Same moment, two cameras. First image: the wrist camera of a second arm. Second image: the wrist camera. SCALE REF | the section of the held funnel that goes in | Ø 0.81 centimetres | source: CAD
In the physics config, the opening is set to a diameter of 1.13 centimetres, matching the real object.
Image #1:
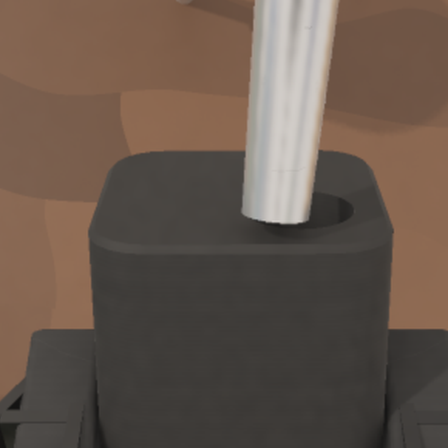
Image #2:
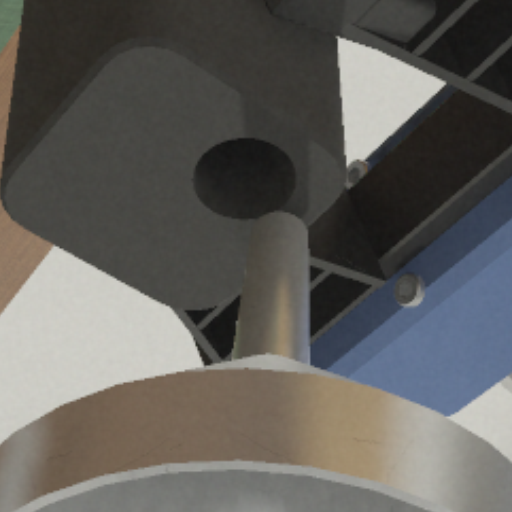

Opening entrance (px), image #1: (298,209)
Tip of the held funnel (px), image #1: (275,215)
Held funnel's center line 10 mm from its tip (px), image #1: (285,111)
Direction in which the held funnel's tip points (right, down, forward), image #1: [-0.08, 0.97, 0.23]
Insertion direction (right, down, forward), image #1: [0.02, 0.93, 0.38]
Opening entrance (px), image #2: (244,179)
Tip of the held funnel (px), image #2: (279,236)
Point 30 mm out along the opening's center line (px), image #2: (247,385)
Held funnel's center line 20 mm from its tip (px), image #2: (271,344)
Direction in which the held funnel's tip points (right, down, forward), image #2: [0.07, -0.69, 0.72]
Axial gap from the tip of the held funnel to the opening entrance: 2.0 mm
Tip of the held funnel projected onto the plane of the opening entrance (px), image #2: (278,224)
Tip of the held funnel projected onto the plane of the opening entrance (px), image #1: (275,234)
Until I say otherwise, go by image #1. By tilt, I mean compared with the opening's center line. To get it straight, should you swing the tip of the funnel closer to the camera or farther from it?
farther
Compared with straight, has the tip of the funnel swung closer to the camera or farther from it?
closer
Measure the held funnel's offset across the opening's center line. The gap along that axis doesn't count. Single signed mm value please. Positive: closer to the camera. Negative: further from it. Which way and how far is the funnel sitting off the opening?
7.2
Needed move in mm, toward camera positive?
-7.2 mm
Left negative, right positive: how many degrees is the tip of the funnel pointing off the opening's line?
-5°
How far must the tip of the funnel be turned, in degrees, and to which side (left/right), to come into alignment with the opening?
5 degrees, right
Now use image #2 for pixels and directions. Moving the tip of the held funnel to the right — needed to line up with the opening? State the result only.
No
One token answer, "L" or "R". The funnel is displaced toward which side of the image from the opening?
R
